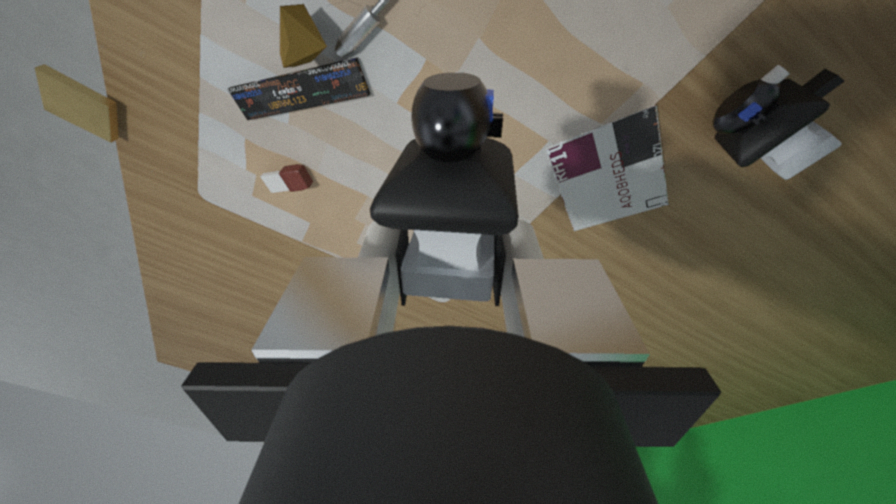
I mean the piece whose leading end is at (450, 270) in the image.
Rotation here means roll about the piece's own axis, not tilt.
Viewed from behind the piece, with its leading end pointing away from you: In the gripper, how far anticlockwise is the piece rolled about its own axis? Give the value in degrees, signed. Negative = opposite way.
-6
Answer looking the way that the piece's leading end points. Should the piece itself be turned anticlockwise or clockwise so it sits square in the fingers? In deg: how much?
anticlockwise, 6 degrees
